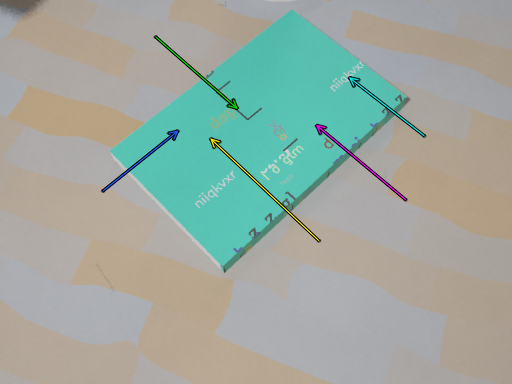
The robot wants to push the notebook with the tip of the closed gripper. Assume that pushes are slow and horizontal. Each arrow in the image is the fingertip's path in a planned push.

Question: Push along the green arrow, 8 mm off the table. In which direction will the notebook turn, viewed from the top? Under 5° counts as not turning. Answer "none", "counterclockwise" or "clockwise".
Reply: none

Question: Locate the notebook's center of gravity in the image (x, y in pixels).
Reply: (261, 128)
